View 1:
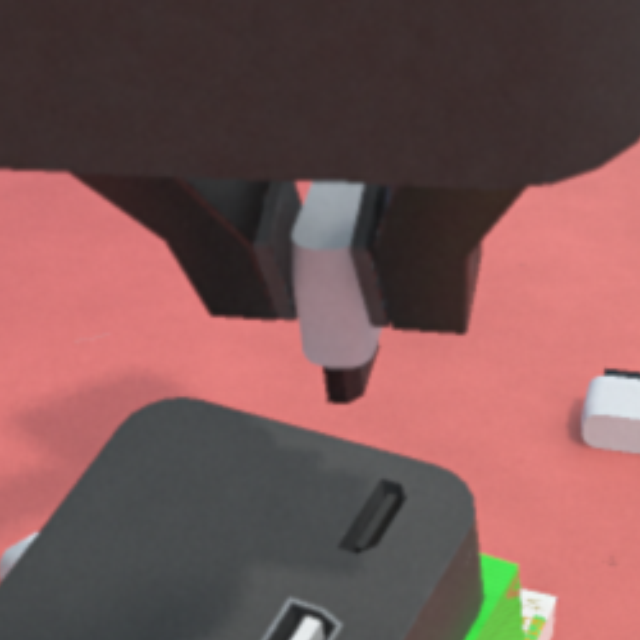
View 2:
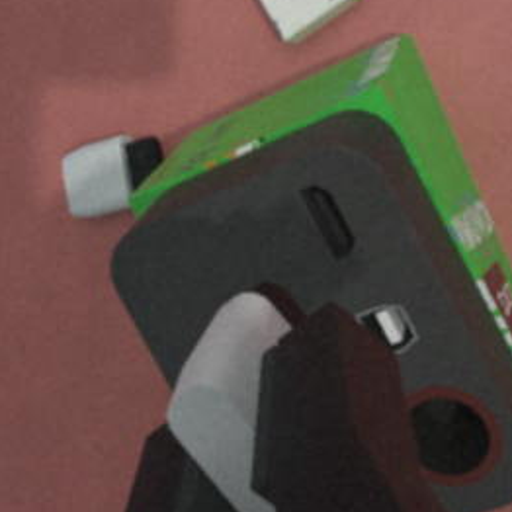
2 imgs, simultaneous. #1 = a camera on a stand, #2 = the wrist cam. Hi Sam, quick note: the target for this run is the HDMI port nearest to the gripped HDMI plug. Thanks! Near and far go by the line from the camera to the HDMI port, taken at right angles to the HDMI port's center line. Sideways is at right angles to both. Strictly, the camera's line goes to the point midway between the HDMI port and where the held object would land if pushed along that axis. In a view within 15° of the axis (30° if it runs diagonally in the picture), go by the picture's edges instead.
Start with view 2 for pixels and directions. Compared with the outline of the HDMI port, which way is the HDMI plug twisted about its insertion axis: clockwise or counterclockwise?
It's twisted counterclockwise.

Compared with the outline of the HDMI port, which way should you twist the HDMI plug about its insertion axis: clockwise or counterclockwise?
Twist it clockwise.

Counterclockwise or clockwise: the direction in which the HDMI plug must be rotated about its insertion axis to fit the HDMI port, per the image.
clockwise

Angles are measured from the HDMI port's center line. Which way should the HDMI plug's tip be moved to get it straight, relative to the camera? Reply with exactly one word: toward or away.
toward

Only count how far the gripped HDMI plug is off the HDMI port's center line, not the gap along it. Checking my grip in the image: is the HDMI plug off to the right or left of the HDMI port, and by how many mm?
Right, 0.7 mm
